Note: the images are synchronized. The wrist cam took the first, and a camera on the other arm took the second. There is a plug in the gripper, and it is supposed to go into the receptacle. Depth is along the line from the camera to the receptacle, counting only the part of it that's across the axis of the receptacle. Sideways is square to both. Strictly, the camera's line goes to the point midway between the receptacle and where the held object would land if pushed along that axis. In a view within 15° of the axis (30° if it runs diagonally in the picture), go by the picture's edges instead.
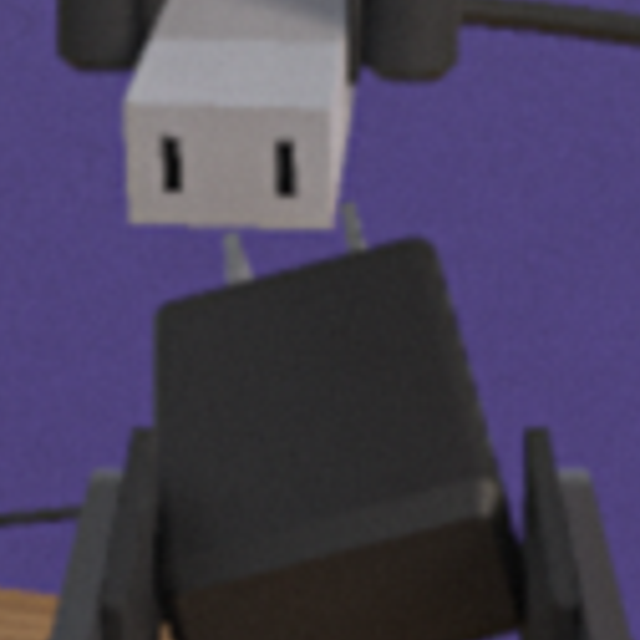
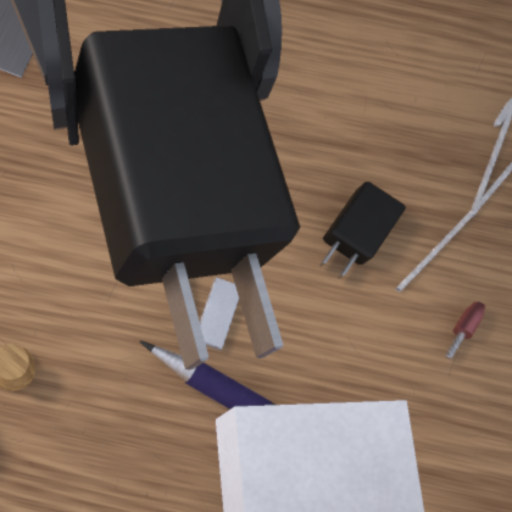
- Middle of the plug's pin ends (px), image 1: [295, 241]
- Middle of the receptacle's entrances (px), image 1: [228, 166]
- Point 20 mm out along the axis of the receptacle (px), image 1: [202, 257]
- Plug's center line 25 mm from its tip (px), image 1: [314, 373]
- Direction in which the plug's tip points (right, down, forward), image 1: [-0.09, -0.35, 0.93]
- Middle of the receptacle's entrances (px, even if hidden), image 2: [302, 410]
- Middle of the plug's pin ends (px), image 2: [233, 359]
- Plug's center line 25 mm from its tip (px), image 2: [194, 218]
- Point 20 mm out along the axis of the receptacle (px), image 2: [287, 282]
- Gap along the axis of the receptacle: 9.0 mm
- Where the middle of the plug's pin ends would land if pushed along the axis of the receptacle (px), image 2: [239, 416]
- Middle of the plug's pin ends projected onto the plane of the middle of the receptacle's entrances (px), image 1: [303, 201]
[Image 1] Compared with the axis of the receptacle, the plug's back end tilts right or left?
Right
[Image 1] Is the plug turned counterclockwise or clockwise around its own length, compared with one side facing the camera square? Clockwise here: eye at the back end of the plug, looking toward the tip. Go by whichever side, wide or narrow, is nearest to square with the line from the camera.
Counterclockwise
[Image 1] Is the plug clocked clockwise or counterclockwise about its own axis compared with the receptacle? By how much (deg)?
14 deg counterclockwise
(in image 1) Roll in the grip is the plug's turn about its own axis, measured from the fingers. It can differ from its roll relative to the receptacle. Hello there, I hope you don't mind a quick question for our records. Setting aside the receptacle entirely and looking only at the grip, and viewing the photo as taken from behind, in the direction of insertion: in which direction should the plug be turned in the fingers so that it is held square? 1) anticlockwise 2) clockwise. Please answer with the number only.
2
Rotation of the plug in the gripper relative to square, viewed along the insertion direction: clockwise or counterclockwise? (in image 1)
Counterclockwise
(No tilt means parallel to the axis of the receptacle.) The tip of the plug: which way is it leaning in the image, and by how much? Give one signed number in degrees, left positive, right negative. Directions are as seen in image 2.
-9°
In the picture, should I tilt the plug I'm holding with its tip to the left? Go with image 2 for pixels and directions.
Yes
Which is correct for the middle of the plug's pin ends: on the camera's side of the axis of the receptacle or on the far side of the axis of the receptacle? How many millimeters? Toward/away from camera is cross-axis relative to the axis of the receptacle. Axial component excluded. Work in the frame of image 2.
1.7 mm to the far side
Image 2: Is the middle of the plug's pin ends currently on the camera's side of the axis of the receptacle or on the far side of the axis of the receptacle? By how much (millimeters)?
1.7 mm to the far side
